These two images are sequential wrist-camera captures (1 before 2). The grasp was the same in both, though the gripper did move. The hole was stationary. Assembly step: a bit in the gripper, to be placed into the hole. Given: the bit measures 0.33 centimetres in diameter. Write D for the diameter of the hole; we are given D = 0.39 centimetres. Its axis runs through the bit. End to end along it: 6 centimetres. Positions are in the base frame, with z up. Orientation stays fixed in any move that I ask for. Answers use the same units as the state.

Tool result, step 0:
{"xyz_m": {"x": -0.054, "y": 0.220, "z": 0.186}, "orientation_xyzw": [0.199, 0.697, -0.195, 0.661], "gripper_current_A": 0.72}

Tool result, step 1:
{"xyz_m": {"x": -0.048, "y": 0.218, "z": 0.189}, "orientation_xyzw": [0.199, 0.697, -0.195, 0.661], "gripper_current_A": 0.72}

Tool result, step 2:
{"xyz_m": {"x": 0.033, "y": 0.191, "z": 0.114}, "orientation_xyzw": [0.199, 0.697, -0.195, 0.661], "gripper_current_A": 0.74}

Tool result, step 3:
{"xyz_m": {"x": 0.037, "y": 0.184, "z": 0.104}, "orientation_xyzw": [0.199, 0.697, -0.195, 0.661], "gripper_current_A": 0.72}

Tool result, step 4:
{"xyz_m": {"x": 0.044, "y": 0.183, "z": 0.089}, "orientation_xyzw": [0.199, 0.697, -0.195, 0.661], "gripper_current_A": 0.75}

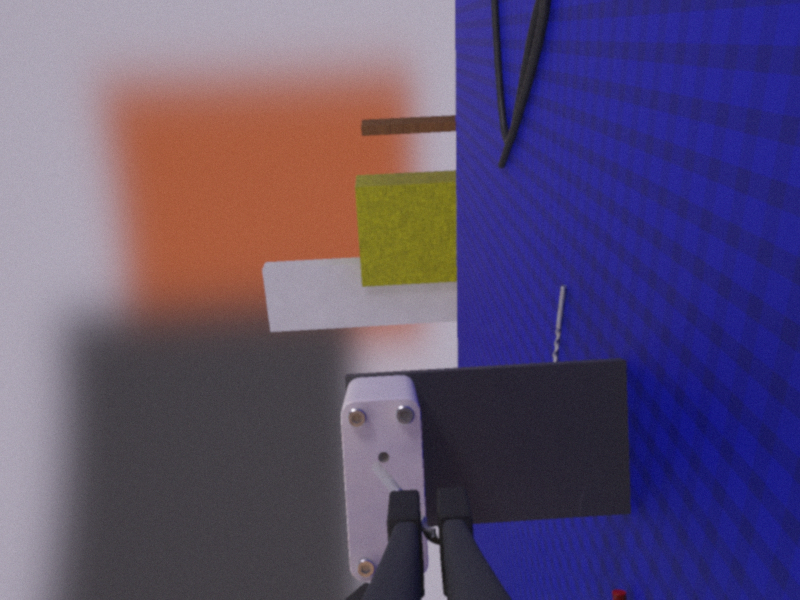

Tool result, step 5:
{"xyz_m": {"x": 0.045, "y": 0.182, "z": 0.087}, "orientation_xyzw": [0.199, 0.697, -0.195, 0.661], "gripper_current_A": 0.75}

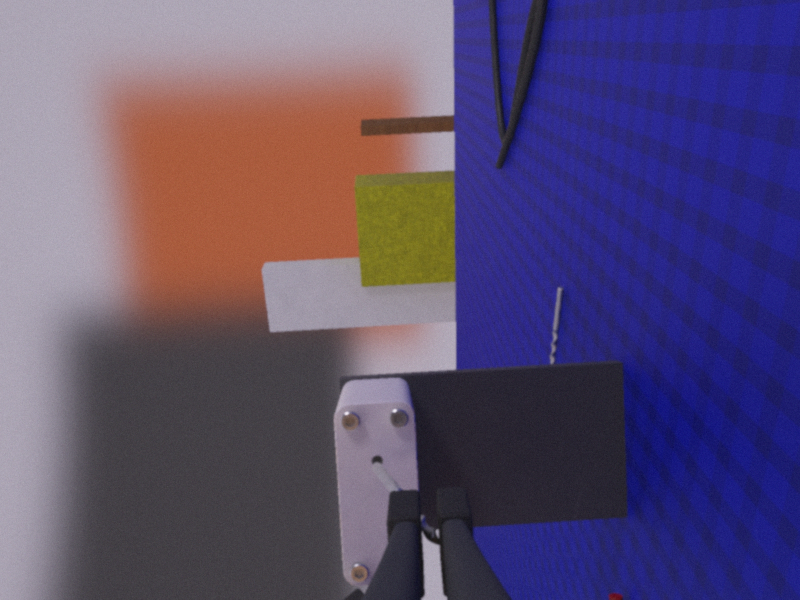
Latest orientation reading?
[0.199, 0.697, -0.195, 0.661]
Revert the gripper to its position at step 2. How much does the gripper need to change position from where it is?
{"x": -0.012, "y": 0.009, "z": 0.027}
